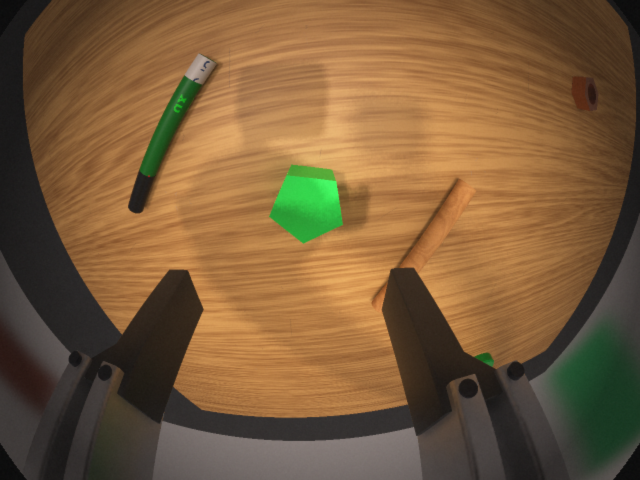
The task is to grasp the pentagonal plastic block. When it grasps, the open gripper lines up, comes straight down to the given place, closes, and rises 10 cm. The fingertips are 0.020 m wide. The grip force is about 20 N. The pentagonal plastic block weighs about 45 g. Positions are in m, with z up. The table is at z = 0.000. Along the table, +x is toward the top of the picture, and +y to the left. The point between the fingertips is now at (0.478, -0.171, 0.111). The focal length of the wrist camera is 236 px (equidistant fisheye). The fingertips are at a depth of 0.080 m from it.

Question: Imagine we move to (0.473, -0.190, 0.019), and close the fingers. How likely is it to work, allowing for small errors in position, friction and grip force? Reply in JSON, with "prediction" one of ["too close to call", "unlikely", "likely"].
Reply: {"prediction": "unlikely"}
